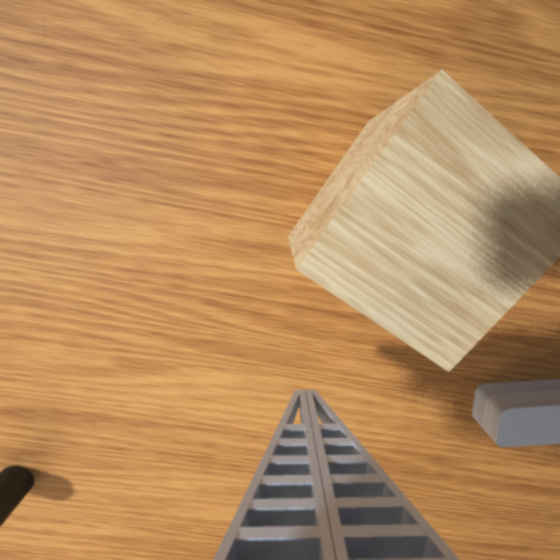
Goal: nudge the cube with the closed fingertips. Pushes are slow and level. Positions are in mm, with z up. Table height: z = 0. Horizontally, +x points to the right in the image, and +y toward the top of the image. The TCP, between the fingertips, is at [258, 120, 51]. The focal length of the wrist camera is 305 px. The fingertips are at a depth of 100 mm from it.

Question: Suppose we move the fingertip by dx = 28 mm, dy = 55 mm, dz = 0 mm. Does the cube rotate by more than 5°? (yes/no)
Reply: yes

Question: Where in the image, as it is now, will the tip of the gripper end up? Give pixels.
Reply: [409, 227]

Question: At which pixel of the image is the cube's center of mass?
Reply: [402, 228]
